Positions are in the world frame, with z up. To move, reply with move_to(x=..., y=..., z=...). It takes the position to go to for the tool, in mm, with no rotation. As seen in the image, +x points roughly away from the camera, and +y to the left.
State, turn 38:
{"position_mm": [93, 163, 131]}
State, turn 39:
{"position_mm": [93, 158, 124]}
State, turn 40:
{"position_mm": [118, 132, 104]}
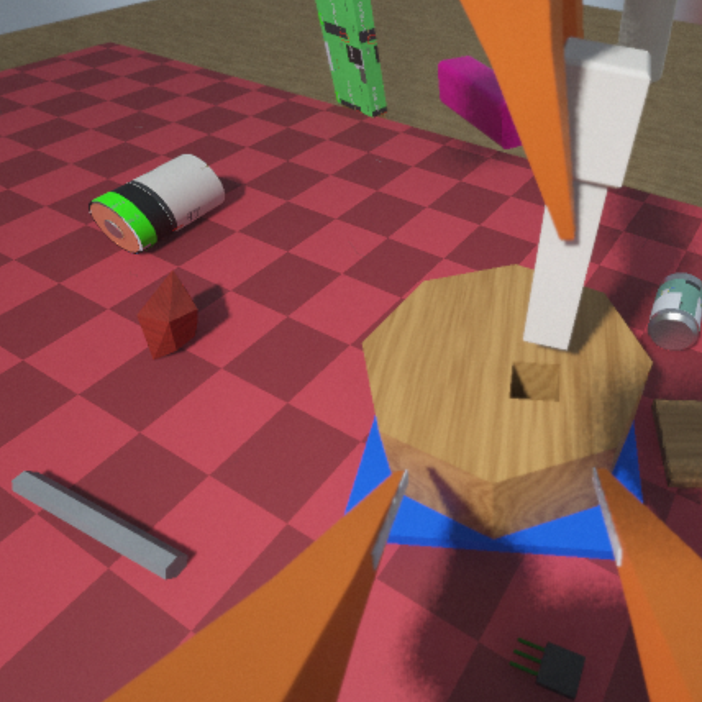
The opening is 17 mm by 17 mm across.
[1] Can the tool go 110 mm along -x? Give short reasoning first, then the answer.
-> Now at [118, 132, 104]
Move by [-110, 0, 0]
x: 118 - 110 = 8
y: 132 + 0 = 132
z: 104 + 0 = 104
So: move_to(x=8, y=132, z=104)
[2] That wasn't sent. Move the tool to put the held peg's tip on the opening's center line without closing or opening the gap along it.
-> move_to(x=107, y=135, z=104)
